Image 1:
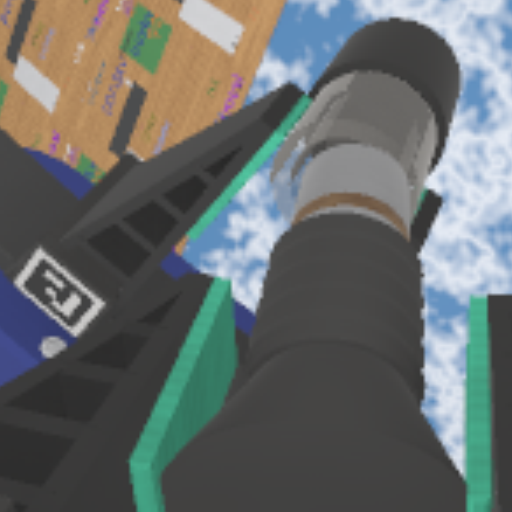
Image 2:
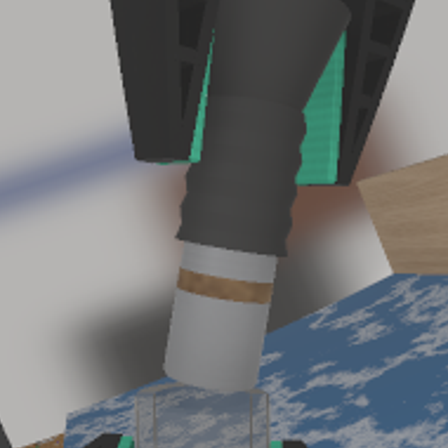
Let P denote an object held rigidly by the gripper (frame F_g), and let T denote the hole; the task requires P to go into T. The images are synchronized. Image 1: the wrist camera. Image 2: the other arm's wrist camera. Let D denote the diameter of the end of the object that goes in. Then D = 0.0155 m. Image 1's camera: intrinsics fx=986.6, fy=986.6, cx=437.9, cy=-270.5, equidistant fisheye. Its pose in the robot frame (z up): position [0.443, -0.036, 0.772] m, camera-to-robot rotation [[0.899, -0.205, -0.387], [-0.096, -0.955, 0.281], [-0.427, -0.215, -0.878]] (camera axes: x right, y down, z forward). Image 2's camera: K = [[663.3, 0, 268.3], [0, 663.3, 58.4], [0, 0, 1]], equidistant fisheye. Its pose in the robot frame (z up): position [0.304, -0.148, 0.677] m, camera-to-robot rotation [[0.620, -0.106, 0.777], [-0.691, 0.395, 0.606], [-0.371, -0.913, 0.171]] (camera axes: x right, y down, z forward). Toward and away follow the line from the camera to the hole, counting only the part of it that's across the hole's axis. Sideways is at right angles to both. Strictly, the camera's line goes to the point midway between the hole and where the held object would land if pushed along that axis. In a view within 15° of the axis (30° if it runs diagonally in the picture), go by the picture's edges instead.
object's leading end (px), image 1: [355, 188]
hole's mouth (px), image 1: [343, 187]
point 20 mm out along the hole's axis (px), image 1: [312, 249]
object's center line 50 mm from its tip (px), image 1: [328, 425]
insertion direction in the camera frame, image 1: [0.11, 0.04, 0.99]
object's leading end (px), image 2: [209, 378]
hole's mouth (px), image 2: [202, 396]
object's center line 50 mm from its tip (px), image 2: [257, 86]
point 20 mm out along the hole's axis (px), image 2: [202, 277]
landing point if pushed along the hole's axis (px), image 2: [209, 393]
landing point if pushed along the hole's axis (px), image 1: [358, 181]

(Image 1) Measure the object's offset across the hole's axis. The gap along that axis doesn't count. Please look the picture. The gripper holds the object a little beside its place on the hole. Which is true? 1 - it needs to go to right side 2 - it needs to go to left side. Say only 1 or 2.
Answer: 2

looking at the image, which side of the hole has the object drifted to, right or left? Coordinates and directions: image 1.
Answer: right

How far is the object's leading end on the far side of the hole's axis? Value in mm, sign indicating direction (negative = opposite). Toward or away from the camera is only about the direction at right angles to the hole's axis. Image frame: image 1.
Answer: -2.0

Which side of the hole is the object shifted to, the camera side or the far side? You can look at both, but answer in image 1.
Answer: The camera side, 2.0 mm.

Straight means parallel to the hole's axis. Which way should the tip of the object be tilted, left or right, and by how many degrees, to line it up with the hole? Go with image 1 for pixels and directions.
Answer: Right, 9 degrees

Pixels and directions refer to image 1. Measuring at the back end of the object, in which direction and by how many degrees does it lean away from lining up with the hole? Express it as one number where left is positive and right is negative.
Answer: -9°

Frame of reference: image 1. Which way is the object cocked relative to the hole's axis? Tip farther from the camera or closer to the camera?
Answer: closer

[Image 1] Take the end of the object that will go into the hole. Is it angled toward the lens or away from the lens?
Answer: Toward the lens

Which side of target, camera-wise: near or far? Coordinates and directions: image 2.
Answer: Far.

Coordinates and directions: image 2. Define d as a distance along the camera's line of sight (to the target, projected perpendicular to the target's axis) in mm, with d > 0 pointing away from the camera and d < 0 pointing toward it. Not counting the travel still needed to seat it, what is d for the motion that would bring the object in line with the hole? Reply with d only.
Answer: -2.2
